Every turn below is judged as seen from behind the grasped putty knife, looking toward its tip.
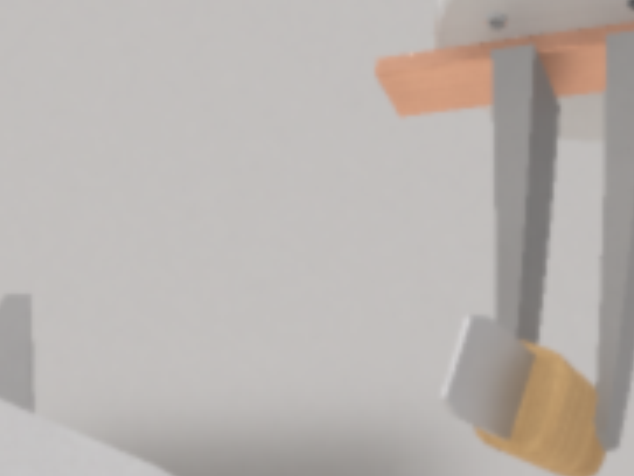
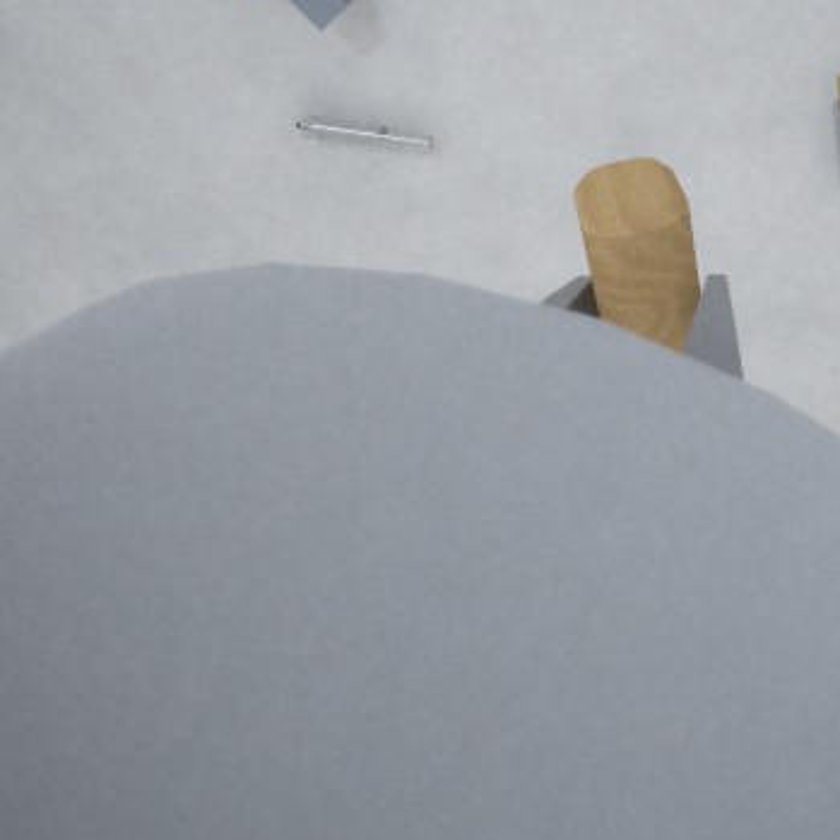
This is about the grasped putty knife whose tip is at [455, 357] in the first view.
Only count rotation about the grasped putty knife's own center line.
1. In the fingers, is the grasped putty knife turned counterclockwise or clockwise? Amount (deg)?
Counterclockwise, 18°
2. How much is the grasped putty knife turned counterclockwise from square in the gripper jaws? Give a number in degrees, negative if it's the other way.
+18
